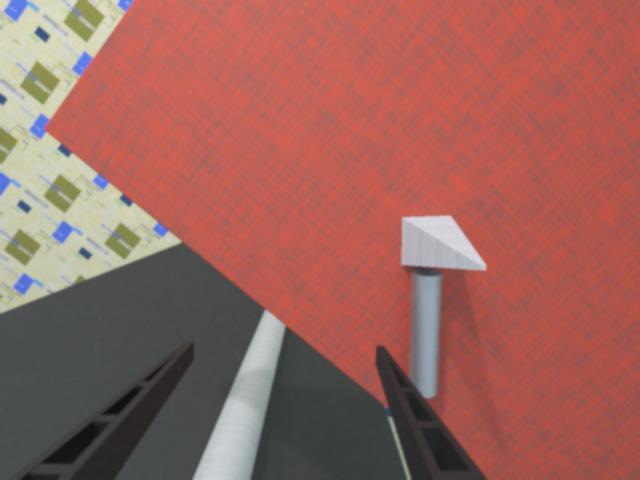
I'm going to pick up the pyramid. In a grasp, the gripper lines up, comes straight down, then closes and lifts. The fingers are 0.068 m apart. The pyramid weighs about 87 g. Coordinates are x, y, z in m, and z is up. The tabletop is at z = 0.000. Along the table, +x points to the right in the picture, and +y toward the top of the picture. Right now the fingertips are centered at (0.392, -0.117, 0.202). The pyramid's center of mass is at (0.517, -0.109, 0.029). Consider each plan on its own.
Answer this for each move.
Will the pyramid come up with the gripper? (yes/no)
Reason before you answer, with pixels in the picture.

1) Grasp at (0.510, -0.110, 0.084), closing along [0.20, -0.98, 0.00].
Open fingertips: (450, 216) and (461, 301)
Their height above the table: 0.084 m
Way in: clear.
The fingers overlap it by 0.018 m from their tips.
Width at the pads: 0.014 m
Once gripped, the pads press on it about 15° from head-on.
Weight: about 87 g
Center of mass: (436, 245), 0.005 m horizontally from the middle of where it's gripped
The pads can hold that.
Answer: yes

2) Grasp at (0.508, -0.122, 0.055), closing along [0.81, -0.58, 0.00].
Open fingertips: (405, 243) and (466, 287)
Their height above the table: 0.055 m
Way in: clear.
The fingers overlap it by 0.019 m from their tips.
They meet a corner or a slope.
That's too steep for friction to hold.
Answer: no

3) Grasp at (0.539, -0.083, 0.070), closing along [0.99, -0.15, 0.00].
Open fingertips: (444, 216) and (527, 229)
Their height above the table: 0.070 m
Way in: clear.
Between the pads: nothing. They close 0.014 m to the side of it.
Answer: no

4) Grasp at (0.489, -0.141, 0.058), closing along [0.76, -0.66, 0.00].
Open fingertips: (386, 263) and (442, 312)
Their height above the table: 0.058 m
Way in: clear.
Between the pads: nothing. They close 0.022 m to the side of it.
Answer: no
